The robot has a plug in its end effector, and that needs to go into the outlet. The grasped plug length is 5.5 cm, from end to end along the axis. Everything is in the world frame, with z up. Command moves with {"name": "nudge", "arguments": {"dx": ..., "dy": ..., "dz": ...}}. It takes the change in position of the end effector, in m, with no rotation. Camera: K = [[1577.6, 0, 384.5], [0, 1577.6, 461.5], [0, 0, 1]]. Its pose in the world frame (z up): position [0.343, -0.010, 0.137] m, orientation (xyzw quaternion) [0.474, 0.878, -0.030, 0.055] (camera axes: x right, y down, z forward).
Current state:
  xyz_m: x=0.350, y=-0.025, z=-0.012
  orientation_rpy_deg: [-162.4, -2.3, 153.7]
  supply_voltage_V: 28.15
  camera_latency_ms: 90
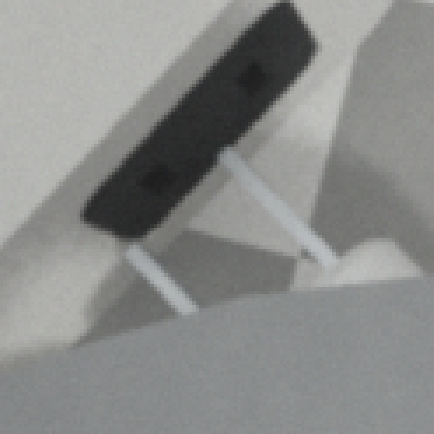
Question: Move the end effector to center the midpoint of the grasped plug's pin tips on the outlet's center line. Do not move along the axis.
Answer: {"name": "nudge", "arguments": {"dx": -0.007, "dy": 0.001, "dz": 0.005}}

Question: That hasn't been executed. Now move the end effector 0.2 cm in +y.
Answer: {"name": "nudge", "arguments": {"dx": 0.000, "dy": 0.002, "dz": 0.000}}

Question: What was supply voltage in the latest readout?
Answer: 28.15 V
